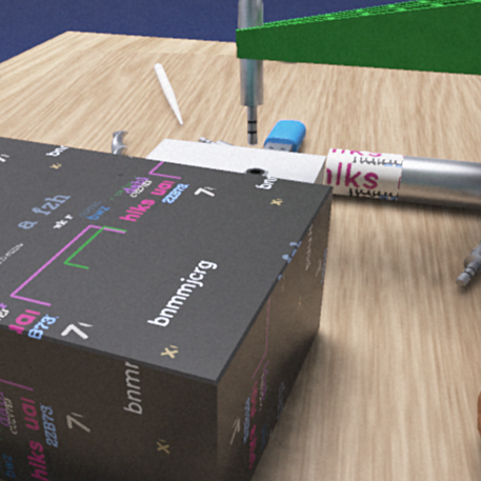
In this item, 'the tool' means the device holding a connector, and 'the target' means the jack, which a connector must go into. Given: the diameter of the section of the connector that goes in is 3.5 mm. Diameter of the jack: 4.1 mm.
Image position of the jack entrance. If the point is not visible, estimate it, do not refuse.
(255, 171)

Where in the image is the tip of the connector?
(252, 144)

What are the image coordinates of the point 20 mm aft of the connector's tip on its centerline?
(251, 86)

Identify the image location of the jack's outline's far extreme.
(255, 169)

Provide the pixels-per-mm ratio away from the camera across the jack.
1.1

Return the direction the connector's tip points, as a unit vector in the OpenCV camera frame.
[0.06, 0.92, 0.39]

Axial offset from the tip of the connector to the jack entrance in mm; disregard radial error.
11 mm

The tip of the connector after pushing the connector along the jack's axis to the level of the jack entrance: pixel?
(251, 173)

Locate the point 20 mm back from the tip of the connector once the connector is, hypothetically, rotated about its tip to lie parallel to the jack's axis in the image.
(254, 88)

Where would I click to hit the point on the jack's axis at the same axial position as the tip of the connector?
(256, 143)

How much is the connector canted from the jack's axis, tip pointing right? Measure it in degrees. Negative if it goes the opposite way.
3

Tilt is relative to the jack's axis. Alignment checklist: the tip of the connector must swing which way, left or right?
left

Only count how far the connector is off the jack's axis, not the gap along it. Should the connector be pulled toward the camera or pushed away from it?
pushed

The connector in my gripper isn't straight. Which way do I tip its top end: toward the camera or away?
Toward the camera.

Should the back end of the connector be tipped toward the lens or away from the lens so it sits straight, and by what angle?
Toward the lens, 9°
